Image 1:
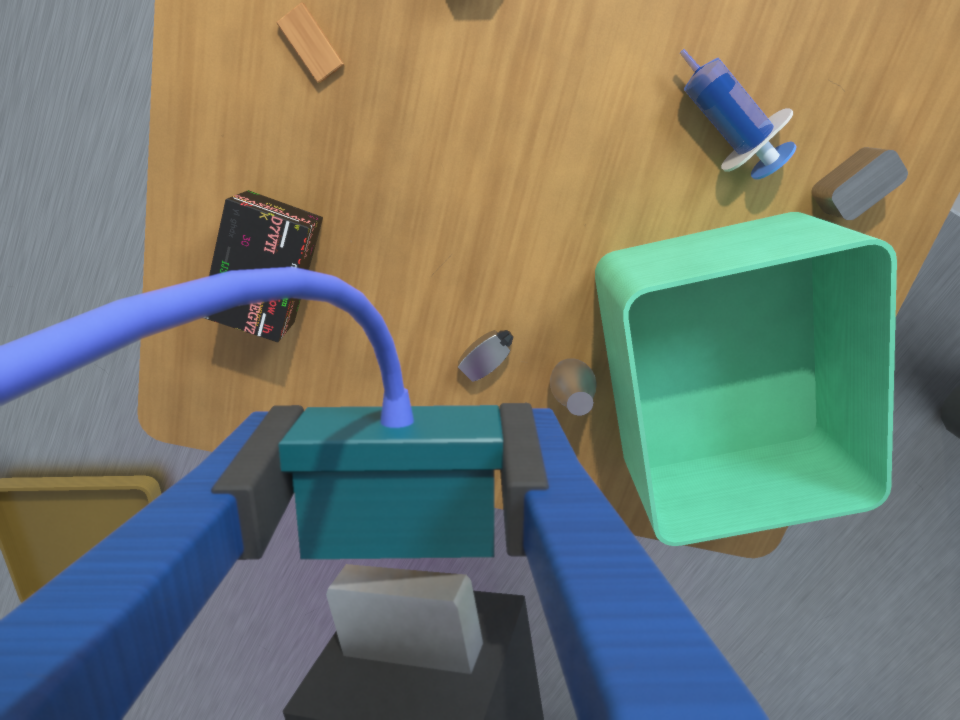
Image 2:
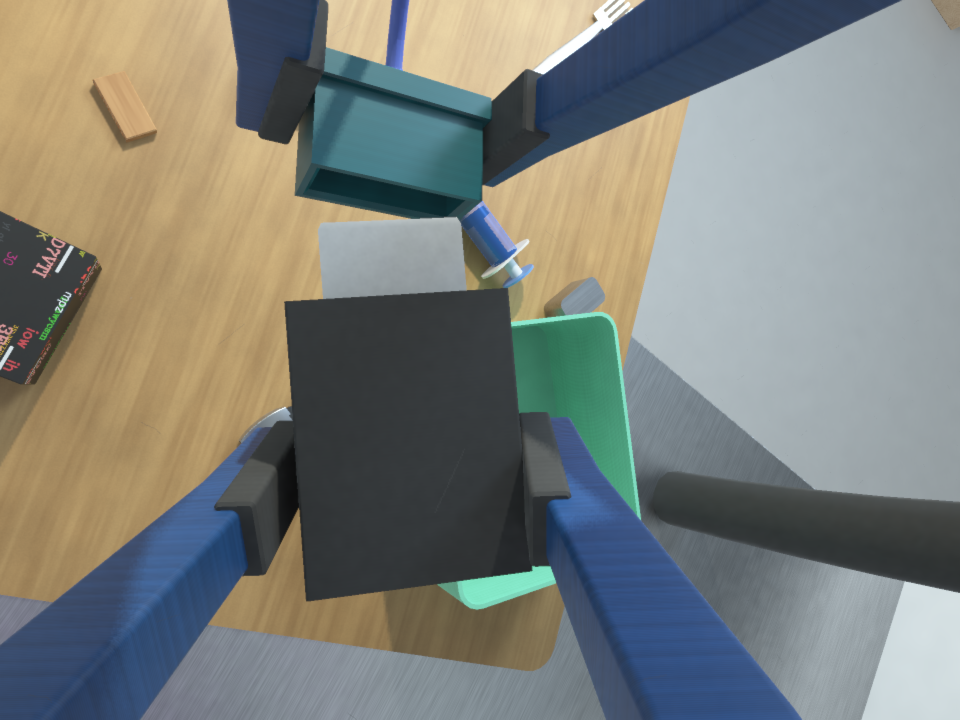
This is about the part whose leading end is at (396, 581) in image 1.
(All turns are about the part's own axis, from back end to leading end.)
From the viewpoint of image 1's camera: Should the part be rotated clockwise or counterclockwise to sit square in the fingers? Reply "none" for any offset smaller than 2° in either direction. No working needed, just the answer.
clockwise
